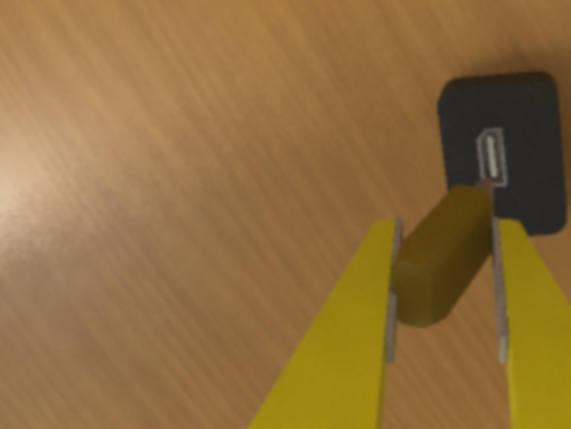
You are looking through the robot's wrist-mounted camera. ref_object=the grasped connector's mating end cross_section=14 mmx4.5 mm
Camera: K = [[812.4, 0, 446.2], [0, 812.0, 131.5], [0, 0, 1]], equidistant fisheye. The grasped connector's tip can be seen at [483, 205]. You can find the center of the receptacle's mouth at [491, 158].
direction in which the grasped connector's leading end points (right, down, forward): [0.36, -0.32, 0.87]
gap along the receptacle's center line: 32 mm
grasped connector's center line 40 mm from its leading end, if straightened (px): [470, 295]
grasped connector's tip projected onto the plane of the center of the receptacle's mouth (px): [491, 156]
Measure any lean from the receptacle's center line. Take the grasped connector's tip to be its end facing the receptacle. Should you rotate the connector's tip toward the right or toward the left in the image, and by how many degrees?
Toward the left, 15°
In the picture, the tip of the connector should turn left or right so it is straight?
left
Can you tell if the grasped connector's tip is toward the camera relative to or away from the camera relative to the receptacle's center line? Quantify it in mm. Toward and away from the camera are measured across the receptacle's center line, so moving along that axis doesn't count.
0 mm
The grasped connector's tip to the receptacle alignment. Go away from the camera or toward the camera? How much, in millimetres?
0 mm
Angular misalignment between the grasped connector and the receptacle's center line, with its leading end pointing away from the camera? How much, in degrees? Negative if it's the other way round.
-3
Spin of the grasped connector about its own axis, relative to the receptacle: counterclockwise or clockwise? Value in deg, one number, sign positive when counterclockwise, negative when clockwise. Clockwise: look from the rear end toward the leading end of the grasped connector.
-7
